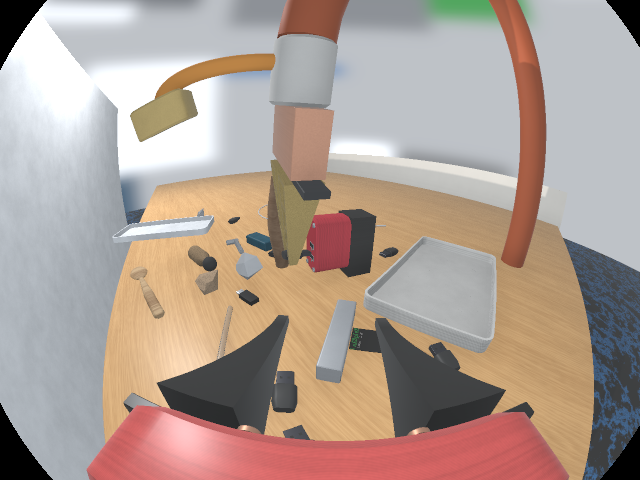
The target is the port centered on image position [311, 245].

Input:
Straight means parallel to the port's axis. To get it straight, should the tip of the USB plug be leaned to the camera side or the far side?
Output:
Lean it 9° to the camera side.

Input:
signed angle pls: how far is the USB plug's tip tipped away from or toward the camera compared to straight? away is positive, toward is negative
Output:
+9°

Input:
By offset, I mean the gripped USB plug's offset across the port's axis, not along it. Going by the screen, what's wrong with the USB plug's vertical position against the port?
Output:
It's low

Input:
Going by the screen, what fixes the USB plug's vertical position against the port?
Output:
Bring it higher

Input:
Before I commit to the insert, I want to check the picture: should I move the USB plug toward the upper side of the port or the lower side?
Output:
Move it toward the upper side in the picture.
